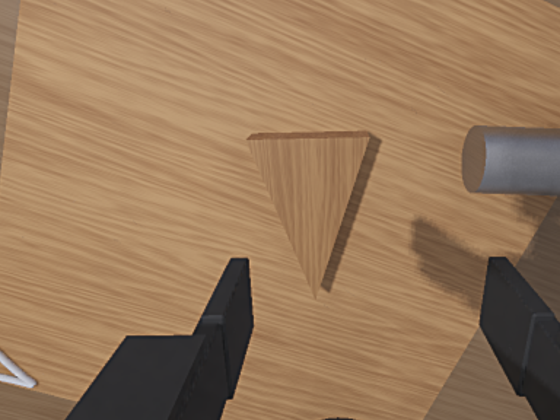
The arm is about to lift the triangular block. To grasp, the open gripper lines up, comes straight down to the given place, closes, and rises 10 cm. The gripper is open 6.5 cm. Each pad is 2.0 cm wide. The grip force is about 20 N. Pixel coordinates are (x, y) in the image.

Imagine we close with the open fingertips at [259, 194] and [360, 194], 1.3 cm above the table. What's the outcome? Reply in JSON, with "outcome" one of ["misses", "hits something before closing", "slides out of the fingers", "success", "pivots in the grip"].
{"outcome": "success"}
